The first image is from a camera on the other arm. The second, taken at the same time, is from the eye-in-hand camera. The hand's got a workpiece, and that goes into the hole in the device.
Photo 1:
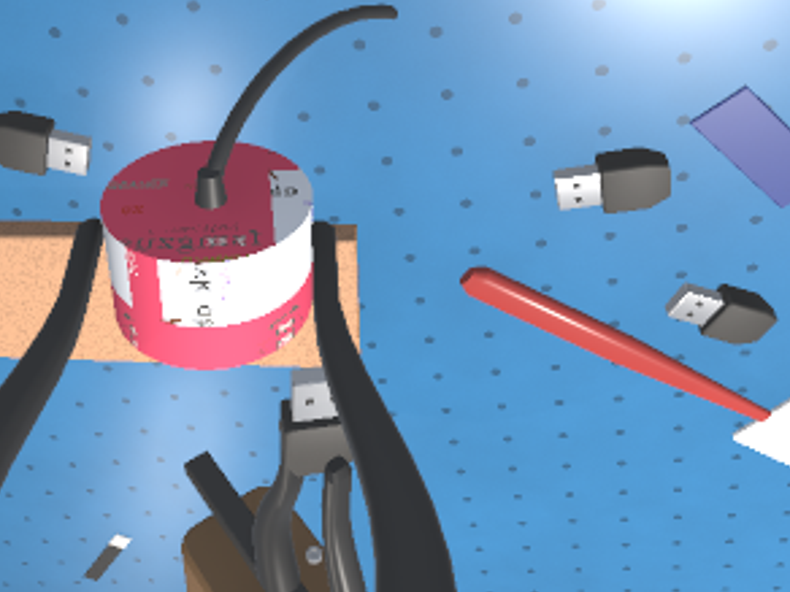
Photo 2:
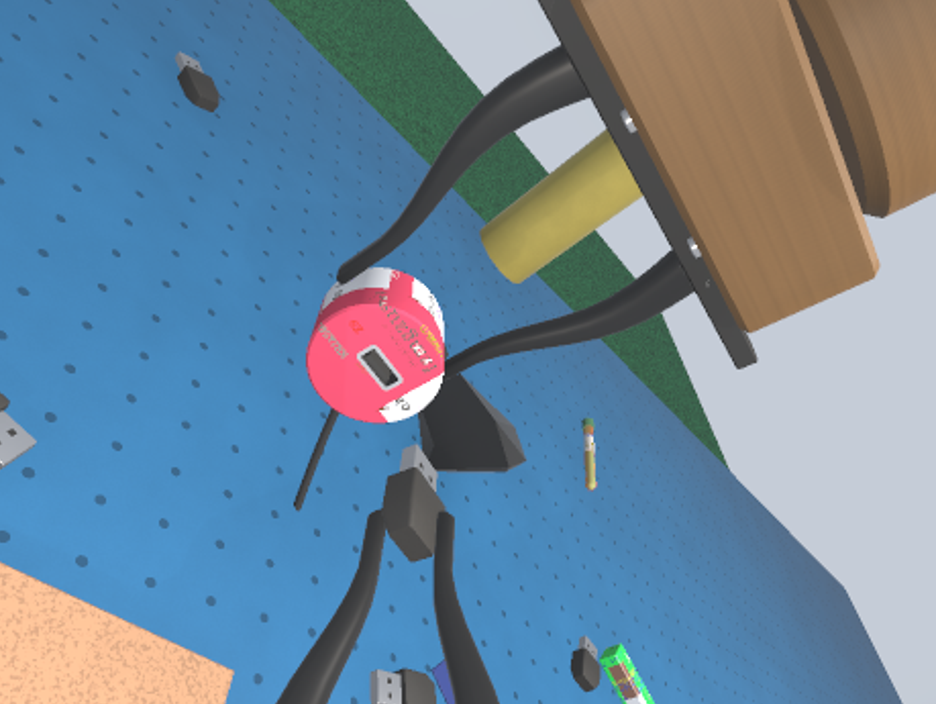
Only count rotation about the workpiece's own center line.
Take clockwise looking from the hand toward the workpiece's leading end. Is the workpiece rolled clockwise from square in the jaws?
No

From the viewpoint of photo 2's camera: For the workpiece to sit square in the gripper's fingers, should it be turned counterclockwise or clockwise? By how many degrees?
Clockwise, 26°

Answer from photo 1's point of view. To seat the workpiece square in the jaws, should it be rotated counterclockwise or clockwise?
Counterclockwise

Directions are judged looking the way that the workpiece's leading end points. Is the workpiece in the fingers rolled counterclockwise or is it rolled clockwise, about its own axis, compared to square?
Counterclockwise
